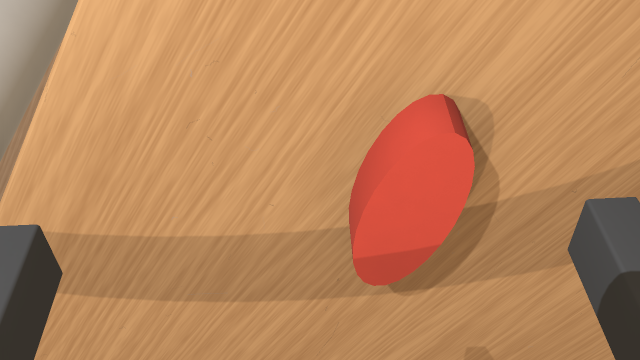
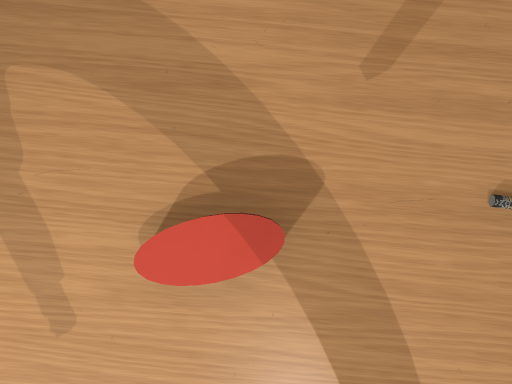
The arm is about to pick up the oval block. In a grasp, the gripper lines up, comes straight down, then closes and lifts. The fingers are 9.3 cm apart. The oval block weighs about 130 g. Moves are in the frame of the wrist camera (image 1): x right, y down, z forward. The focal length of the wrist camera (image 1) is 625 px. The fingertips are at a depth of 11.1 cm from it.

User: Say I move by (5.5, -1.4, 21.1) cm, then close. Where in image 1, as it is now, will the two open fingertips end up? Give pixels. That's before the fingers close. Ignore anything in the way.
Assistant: (335, 177) and (515, 169)

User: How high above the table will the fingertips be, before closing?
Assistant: 1.9 cm

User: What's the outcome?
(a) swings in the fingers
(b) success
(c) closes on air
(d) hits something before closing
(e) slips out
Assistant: b

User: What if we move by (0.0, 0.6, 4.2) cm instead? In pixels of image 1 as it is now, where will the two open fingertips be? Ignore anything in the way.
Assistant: (125, 257) and (506, 239)

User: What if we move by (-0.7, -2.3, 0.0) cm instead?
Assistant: (9, 121) and (534, 98)

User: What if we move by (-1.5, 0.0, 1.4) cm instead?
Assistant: (6, 242) and (473, 221)

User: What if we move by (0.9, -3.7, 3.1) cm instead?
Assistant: (151, 70) and (559, 53)

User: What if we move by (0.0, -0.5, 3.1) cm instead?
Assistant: (111, 212) and (519, 193)

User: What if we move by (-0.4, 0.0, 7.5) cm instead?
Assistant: (148, 221) and (460, 207)
